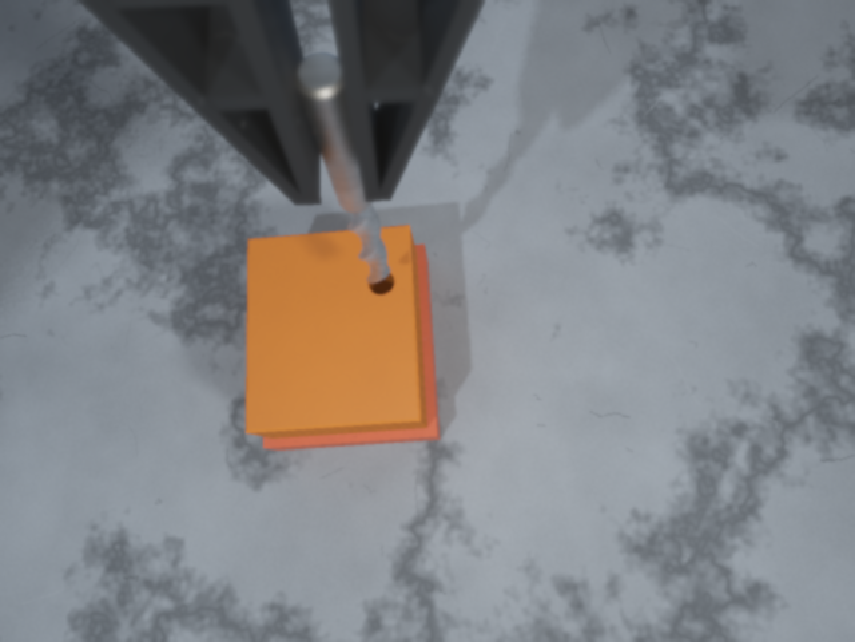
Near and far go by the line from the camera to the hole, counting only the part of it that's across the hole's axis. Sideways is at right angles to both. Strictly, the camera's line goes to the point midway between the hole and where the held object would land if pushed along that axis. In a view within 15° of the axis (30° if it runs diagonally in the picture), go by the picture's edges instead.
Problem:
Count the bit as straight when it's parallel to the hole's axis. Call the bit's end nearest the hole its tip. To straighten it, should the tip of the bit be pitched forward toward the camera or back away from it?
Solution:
The tip should be pitched forward toward the camera.
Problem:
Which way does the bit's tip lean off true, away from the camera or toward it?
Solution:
Away
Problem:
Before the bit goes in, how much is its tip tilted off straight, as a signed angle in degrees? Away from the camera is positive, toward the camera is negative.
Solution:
+2°
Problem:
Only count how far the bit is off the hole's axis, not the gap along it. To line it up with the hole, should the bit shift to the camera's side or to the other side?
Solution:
the other side
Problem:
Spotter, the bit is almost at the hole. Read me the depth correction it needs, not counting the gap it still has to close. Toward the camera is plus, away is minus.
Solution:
-4.6 mm
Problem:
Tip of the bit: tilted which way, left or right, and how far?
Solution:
3° to the left
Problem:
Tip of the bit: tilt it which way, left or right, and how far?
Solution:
3° to the right
